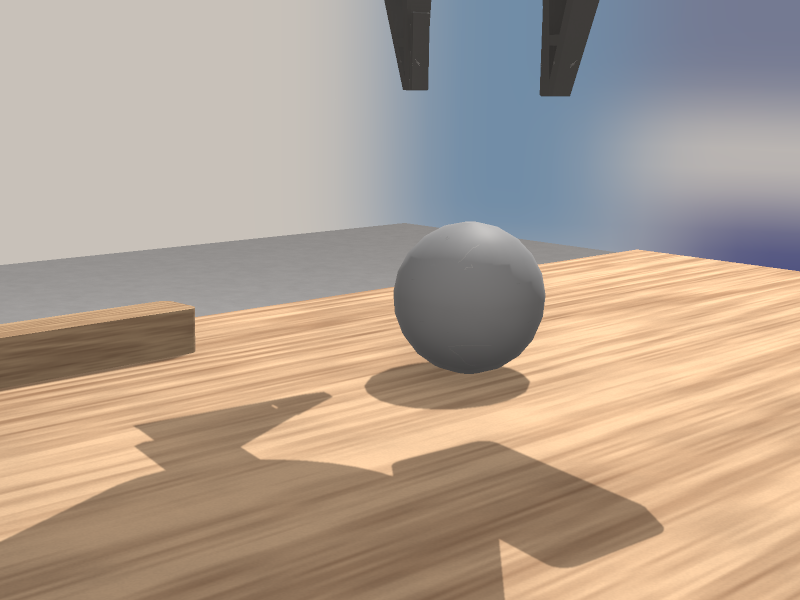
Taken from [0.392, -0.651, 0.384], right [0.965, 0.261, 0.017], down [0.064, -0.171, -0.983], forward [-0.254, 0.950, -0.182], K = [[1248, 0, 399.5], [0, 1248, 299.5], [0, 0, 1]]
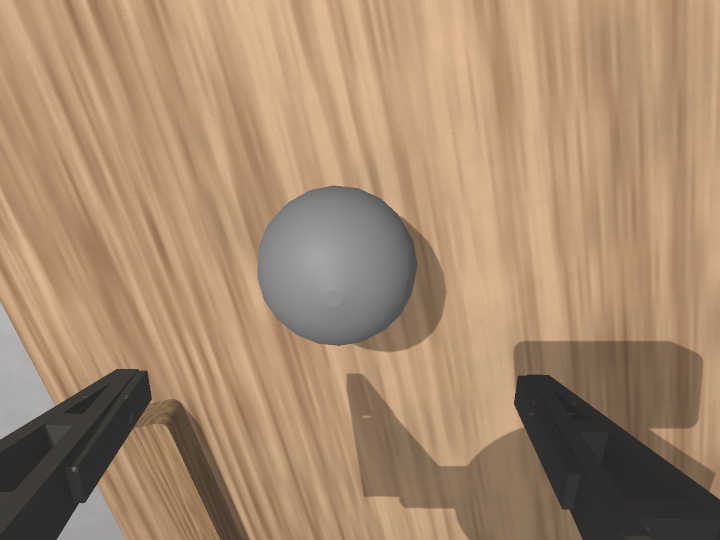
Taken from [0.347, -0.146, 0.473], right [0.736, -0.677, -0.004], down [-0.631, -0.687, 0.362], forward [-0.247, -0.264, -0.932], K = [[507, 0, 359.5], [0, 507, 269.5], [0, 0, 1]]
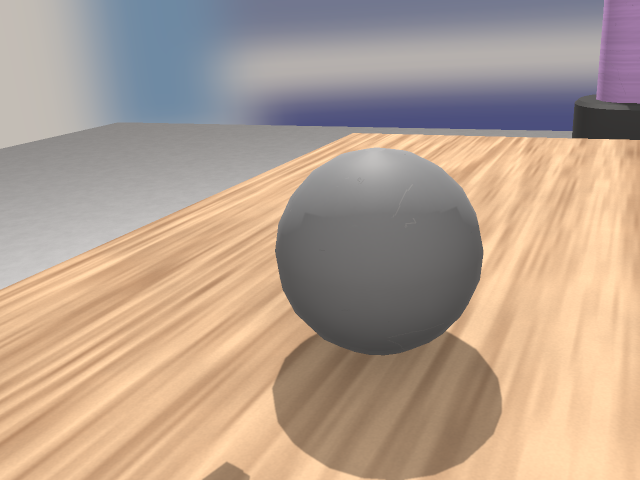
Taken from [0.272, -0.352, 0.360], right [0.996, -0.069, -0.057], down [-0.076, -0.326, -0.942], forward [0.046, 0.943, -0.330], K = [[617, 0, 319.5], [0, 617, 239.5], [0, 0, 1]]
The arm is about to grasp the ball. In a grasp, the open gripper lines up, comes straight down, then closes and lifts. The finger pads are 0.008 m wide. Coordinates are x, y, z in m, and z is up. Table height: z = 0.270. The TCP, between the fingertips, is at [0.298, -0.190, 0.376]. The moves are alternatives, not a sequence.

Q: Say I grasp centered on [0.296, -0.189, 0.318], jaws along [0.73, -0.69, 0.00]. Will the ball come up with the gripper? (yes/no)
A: no

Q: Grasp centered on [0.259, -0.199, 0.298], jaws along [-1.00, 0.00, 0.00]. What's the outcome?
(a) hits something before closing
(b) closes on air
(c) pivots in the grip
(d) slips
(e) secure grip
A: a

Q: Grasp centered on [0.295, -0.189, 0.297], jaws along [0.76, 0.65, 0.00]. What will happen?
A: It's held firmly, and lifts cleanly.

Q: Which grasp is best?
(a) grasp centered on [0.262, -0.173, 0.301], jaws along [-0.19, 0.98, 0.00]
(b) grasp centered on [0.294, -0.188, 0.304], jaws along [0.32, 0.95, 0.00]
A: (b)

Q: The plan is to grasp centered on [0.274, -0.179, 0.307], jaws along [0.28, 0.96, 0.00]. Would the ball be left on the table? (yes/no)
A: yes

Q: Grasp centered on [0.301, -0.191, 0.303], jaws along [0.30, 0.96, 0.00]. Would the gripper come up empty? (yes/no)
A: no

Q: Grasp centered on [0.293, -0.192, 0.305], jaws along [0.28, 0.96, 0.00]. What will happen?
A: It's held firmly, and lifts cleanly.
